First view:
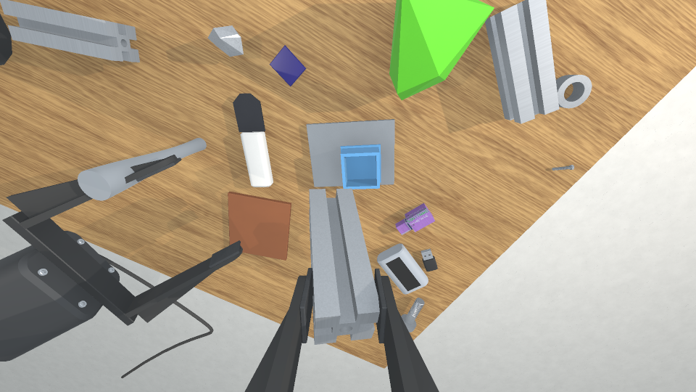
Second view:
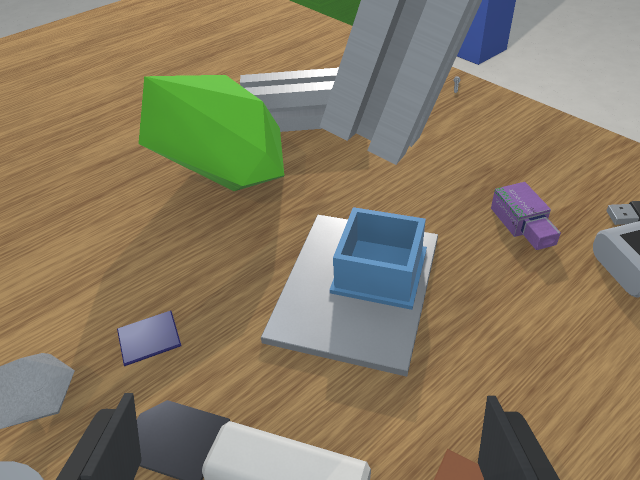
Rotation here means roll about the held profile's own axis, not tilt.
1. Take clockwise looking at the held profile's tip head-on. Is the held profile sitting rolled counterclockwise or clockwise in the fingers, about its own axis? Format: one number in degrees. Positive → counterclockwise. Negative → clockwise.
+5
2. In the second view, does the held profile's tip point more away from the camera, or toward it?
away
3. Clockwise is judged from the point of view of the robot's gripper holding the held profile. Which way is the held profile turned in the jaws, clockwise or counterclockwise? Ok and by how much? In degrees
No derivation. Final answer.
clockwise, 5°
